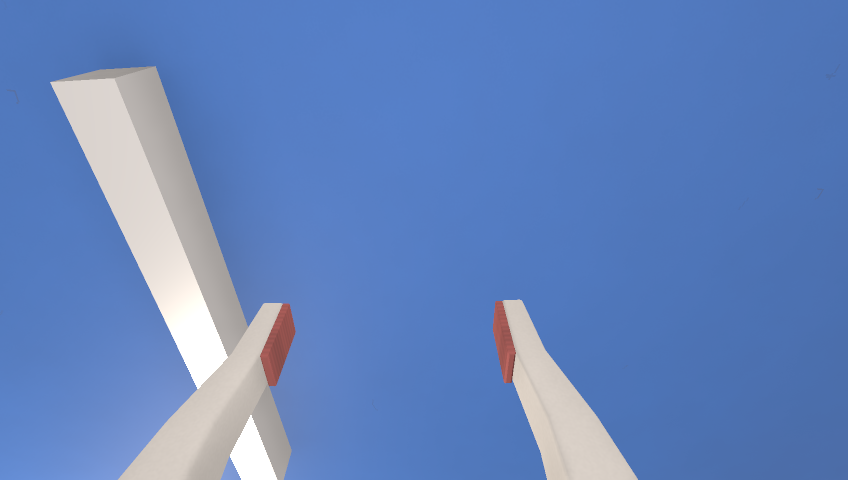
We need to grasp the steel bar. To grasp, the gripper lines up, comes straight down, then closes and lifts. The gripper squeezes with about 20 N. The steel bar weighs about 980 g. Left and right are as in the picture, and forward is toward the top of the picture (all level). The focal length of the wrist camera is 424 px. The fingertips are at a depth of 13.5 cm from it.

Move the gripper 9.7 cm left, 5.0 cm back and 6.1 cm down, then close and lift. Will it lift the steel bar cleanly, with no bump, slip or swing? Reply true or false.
true
